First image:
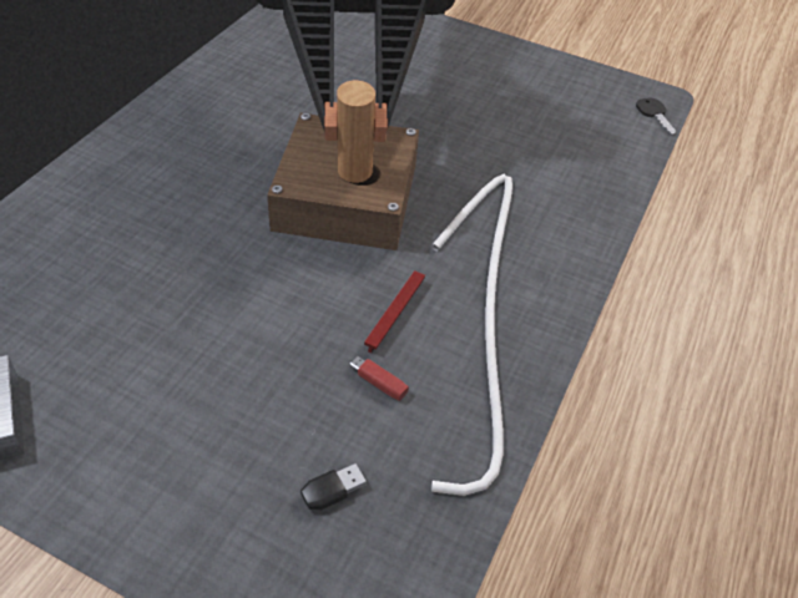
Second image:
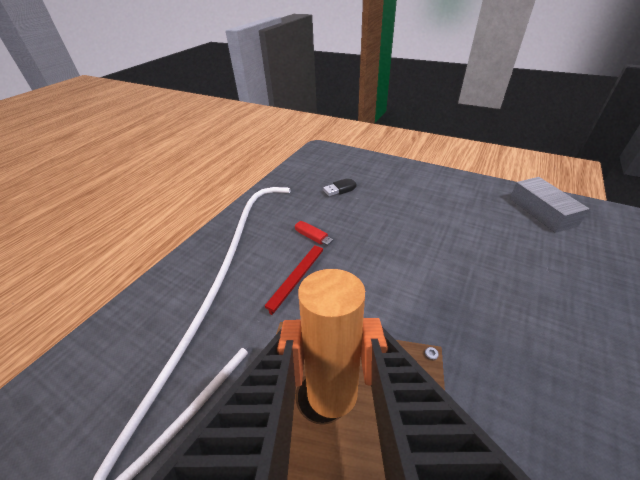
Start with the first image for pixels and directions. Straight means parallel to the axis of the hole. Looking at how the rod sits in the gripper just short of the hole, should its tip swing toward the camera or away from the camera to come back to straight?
Its tip should swing 6.4° toward the camera.
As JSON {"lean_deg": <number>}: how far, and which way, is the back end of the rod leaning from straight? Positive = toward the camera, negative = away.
{"lean_deg": 6.4}
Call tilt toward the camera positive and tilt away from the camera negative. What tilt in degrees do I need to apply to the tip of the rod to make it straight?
+6.4°
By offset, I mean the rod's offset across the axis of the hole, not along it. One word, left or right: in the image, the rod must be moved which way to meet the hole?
right
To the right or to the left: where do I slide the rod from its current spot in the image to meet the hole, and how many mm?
To the right, 4.7 mm
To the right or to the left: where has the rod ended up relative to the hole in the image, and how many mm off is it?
To the left, 4.7 mm
